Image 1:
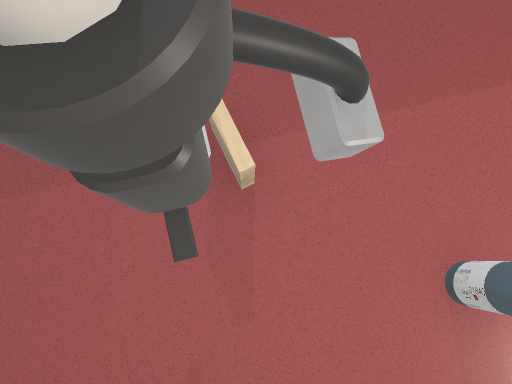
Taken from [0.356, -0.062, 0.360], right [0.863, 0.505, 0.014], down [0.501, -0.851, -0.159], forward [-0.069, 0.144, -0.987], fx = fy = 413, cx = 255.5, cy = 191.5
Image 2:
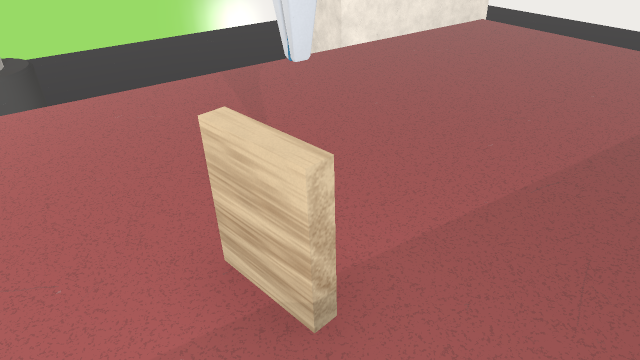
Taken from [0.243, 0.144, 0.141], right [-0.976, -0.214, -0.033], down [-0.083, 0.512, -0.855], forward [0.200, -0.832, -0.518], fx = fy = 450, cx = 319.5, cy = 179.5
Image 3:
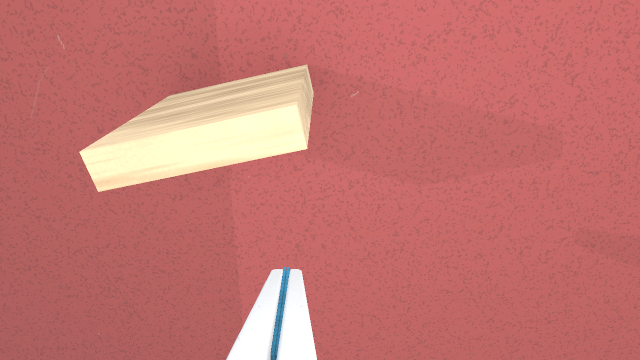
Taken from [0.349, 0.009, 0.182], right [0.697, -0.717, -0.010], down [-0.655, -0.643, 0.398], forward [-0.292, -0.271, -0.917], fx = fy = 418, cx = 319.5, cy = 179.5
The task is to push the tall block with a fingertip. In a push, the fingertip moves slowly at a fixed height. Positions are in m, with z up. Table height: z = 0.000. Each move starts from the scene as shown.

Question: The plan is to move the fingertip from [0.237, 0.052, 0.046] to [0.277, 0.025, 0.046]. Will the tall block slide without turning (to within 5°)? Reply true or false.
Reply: true

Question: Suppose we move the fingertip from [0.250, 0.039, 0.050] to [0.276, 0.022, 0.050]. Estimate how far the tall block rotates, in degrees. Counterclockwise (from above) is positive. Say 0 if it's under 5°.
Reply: 0
